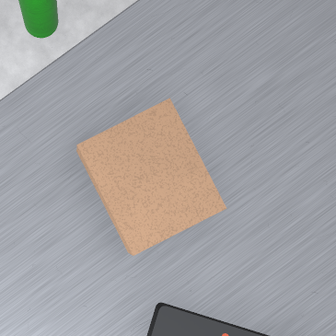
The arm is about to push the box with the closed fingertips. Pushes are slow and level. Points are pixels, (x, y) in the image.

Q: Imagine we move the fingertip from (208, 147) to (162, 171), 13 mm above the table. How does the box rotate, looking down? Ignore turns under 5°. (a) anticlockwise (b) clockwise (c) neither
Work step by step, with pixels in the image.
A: In the image, it goes mostly left.
The center of mass is at (148, 178).
The push's line passes through the center of mass.
Pushing left, through the center of mass, slides it with almost no turn.
Answer: c
